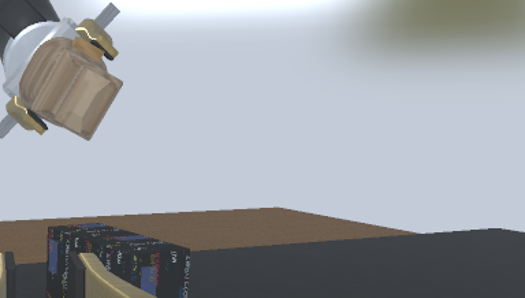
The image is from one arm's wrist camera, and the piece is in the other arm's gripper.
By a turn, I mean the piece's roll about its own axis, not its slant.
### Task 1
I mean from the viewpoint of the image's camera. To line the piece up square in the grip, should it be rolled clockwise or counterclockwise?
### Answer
clockwise
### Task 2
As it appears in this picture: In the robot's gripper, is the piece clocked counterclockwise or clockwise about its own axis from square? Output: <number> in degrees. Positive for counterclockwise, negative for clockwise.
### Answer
14
